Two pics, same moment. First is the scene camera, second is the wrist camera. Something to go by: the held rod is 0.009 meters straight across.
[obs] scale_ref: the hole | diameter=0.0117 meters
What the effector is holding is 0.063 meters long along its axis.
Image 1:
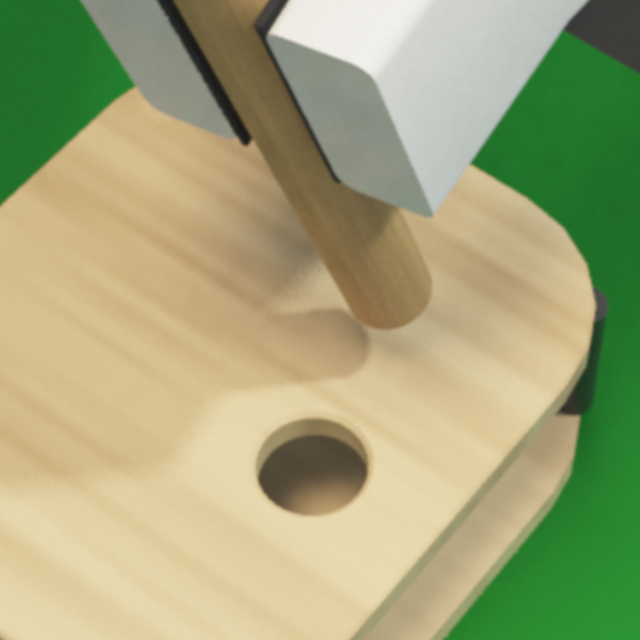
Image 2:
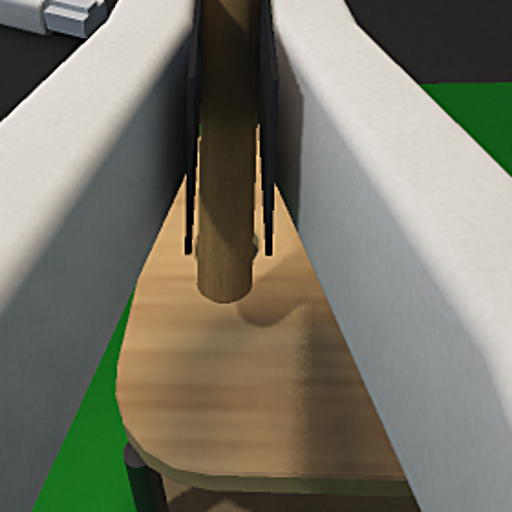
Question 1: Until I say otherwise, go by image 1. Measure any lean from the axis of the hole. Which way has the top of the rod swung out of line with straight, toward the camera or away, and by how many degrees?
Toward the camera, 7°

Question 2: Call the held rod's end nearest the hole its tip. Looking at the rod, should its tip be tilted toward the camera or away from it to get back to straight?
toward

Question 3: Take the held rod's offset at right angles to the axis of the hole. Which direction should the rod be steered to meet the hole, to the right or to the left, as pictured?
It should be steered to the left.

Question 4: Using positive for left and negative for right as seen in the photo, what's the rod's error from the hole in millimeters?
-9 mm

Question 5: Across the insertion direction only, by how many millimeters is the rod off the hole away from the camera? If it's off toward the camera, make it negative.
+14 mm

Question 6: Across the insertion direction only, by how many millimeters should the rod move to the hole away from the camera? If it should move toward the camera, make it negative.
-14 mm

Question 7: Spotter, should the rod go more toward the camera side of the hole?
Yes

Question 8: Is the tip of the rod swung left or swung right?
It's swung right.
